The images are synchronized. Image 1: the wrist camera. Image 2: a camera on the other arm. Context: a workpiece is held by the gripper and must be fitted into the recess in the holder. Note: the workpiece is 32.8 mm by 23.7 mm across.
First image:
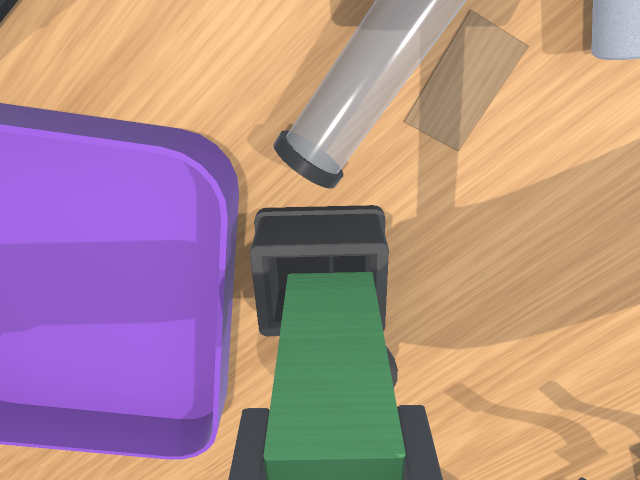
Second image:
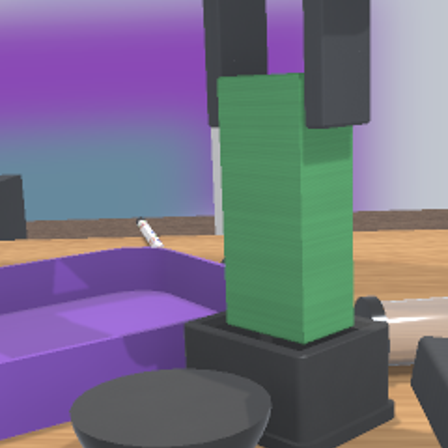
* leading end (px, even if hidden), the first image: [330, 296]
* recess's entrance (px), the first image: [320, 292]
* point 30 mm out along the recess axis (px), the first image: [320, 344]
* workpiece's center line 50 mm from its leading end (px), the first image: [333, 395]
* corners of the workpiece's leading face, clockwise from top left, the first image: [289, 274], [370, 272], [369, 318], [293, 320]
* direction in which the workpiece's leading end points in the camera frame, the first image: [0.00, -0.46, 0.89]
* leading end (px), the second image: [289, 326]
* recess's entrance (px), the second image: [283, 323]
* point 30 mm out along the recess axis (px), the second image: [281, 233]
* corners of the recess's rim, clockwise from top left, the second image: [206, 323], [271, 303], [364, 324], [299, 348]
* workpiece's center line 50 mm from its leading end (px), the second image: [285, 170]
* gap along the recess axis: 0.4 mm
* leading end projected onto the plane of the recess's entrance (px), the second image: [289, 327]
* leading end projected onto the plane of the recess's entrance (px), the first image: [330, 296]
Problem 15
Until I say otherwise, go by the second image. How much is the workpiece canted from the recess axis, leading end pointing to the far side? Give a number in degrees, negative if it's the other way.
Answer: 0
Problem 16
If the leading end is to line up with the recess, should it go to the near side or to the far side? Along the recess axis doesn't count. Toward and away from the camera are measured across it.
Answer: far side
